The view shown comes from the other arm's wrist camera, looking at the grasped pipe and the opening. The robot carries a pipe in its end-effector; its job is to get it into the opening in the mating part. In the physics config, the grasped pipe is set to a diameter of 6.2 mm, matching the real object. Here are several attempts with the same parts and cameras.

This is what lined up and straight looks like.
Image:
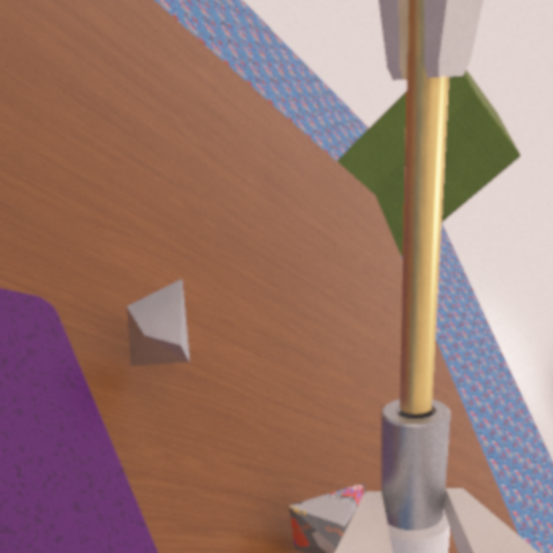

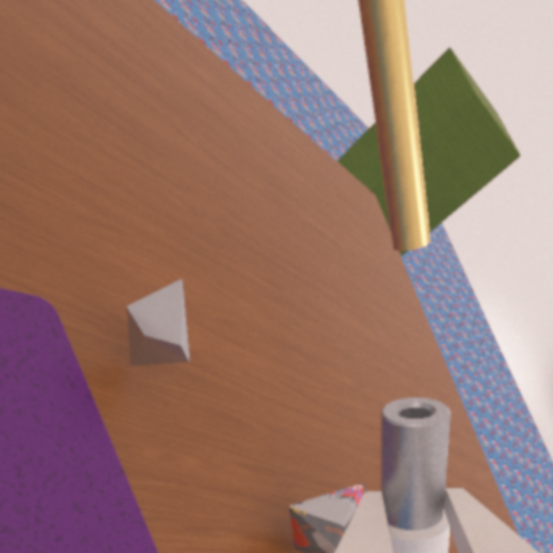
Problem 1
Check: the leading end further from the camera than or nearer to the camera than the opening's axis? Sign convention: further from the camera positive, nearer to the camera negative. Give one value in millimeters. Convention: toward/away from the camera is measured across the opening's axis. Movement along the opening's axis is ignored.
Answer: -1.2
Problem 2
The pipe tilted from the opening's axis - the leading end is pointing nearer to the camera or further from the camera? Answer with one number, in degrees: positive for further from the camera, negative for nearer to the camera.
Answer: 6.7
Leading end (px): (411, 243)
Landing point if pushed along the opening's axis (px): (406, 413)

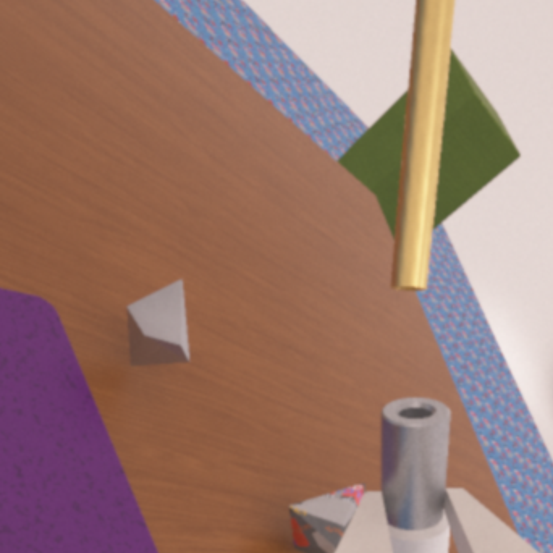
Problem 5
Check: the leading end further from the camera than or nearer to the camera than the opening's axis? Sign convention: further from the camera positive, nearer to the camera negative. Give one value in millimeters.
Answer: -1.4
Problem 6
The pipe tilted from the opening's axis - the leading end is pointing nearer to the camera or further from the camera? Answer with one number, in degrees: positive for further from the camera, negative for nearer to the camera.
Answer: -21.3
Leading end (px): (408, 288)
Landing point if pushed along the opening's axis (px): (404, 413)

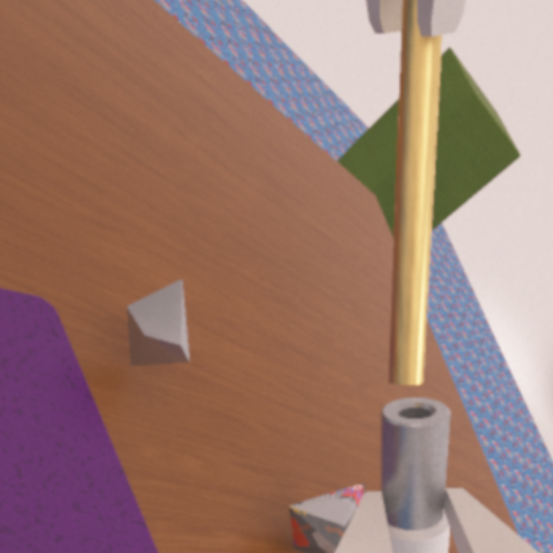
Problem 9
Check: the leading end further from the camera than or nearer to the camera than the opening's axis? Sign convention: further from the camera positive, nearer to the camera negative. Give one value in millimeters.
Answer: -6.1
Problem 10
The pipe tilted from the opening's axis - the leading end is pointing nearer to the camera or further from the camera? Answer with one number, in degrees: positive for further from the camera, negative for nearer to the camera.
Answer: -14.7
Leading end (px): (405, 382)
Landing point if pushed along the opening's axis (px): (404, 423)

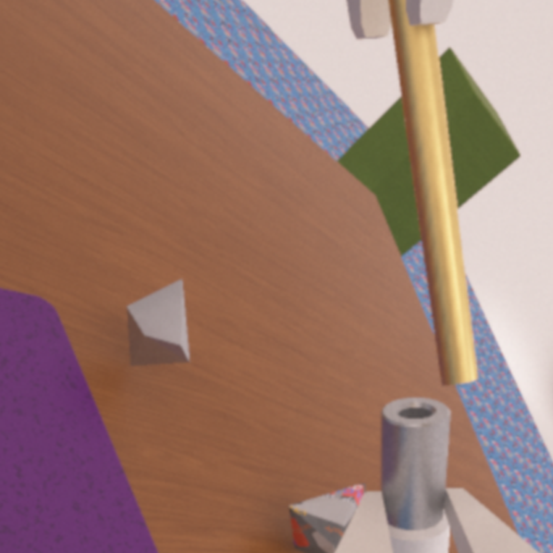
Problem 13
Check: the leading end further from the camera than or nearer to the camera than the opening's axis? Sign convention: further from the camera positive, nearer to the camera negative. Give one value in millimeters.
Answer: -9.4
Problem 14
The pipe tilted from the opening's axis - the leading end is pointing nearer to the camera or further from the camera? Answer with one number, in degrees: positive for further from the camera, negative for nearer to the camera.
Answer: -15.0
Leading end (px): (459, 381)
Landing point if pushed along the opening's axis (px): (455, 433)

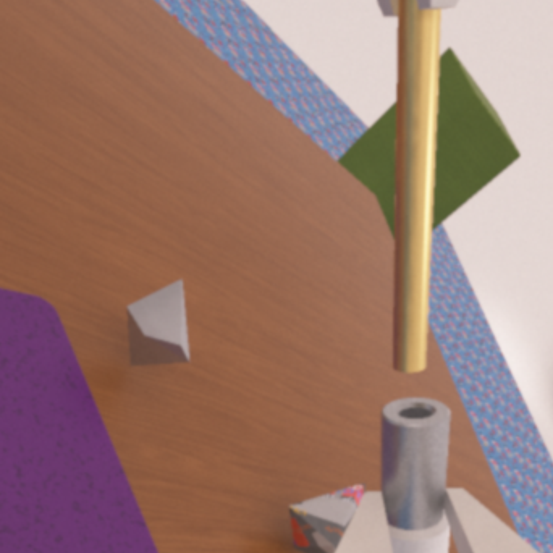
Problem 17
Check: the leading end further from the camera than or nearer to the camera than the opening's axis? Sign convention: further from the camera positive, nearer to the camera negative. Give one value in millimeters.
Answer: 0.7
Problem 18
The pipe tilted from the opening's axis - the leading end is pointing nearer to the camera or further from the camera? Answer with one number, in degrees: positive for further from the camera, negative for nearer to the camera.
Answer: 0.0
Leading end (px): (409, 366)
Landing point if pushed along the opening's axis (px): (407, 408)

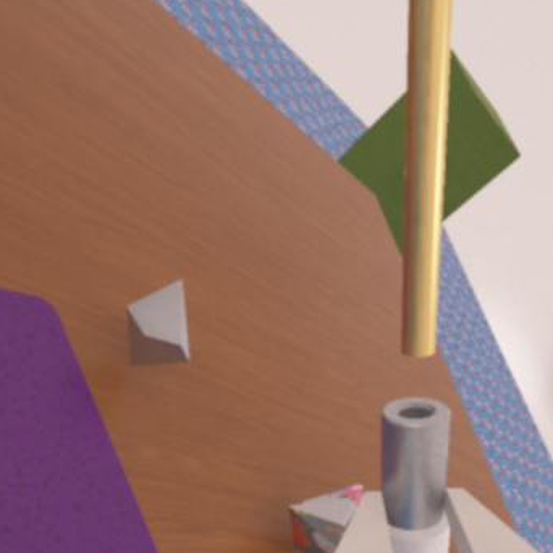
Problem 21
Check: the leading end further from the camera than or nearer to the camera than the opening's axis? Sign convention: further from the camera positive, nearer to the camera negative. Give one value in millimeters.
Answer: -0.1
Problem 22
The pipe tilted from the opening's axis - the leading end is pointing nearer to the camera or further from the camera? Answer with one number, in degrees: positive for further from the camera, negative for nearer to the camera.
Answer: -0.1
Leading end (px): (417, 351)
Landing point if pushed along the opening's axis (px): (415, 410)

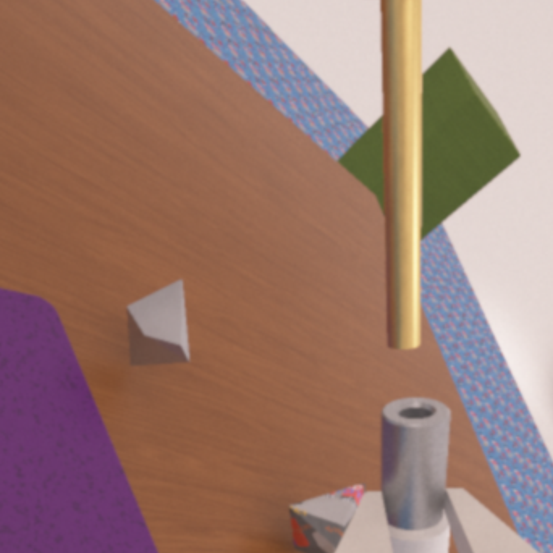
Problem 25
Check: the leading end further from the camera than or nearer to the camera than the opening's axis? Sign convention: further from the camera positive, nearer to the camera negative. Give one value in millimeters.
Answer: 4.0
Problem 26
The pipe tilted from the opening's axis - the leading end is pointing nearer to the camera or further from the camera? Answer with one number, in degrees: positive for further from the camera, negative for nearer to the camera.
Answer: -2.9
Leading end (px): (403, 344)
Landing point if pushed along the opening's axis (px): (402, 402)
